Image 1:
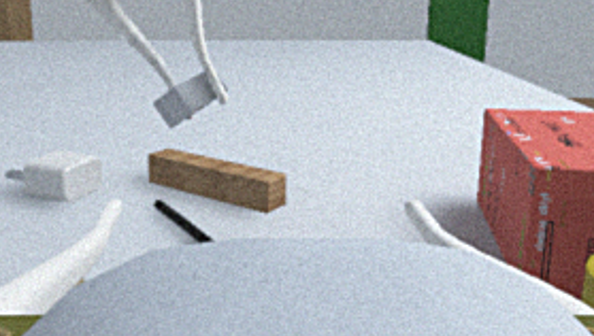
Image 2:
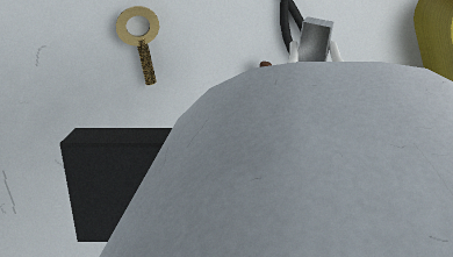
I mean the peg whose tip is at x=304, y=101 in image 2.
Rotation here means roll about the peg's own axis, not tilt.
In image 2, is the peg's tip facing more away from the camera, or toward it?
Away
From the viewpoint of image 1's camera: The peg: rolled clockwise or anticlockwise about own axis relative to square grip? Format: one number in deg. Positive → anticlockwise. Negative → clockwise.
+11
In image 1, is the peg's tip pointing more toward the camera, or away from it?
Toward
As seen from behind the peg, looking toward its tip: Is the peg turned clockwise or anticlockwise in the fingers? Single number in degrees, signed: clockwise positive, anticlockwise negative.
+11
